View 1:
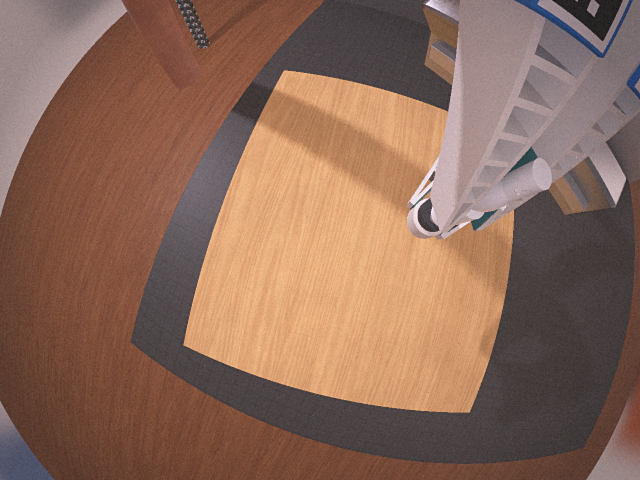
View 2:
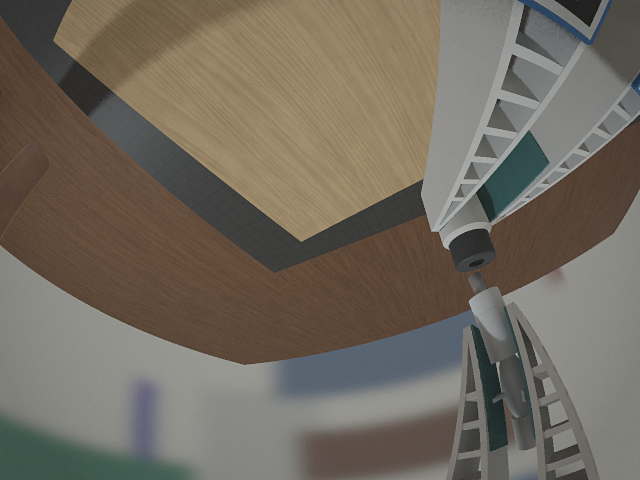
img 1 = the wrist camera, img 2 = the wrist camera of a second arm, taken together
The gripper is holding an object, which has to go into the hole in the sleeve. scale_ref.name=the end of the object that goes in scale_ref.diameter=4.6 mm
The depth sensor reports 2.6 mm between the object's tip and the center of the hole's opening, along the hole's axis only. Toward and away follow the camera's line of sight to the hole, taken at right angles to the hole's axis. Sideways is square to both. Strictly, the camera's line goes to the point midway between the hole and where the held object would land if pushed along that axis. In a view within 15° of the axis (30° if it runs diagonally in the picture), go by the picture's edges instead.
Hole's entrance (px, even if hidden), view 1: [437, 213]
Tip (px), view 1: [434, 217]
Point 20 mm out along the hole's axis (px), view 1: [456, 201]
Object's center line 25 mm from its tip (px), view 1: [470, 203]
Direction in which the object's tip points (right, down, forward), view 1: [-0.01, 0.09, 1.00]
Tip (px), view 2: [474, 275]
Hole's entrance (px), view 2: [476, 263]
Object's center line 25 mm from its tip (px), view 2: [505, 353]
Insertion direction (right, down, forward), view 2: [-0.06, -0.86, 0.50]
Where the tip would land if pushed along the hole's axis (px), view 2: [472, 267]
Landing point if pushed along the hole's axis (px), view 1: [433, 218]
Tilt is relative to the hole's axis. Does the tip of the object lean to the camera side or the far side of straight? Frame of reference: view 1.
It leans to the camera side, by 8°.
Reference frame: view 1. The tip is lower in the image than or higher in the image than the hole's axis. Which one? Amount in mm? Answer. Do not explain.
1 mm lower
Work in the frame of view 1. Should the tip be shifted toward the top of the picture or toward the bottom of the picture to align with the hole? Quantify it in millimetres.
1 mm up
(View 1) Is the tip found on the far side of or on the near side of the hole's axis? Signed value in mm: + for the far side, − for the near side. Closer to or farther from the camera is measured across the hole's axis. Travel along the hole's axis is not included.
-3
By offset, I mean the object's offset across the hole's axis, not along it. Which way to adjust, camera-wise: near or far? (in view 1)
Far.
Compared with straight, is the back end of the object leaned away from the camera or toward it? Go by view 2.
Toward the camera
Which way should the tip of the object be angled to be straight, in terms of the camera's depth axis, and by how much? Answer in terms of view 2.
Toward the camera, 2°
